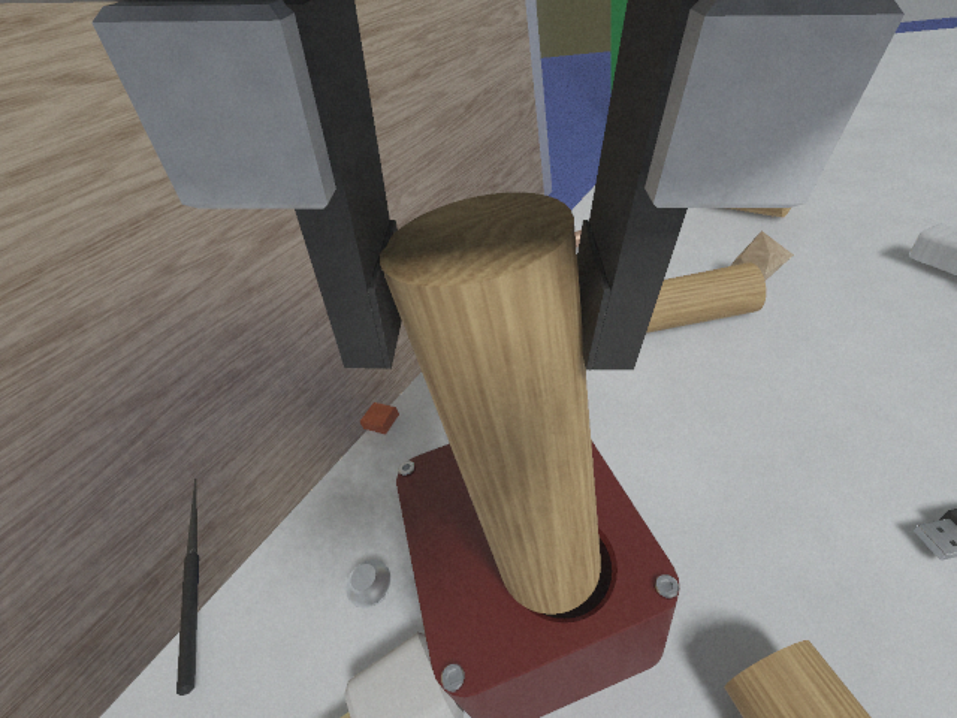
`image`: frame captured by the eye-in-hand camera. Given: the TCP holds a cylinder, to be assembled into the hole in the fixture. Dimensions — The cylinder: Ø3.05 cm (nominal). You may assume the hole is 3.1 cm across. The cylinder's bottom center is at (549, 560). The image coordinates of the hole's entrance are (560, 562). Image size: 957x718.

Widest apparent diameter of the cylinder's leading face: 101 px
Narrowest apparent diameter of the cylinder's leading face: 98 px
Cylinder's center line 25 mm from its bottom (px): (539, 516)
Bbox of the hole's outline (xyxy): [510, 515, 611, 616]
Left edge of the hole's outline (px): (510, 569)
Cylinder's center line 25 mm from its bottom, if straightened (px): (540, 519)
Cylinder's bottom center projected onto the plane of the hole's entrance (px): (550, 565)
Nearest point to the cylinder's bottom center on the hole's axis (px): (559, 557)
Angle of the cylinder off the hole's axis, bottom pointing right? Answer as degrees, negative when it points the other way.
1
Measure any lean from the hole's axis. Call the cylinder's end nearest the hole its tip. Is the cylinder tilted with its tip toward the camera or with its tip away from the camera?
It's tilted 2° with its tip toward the camera.
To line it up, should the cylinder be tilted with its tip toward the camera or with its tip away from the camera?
Tilt it 2° with its tip away from the camera.
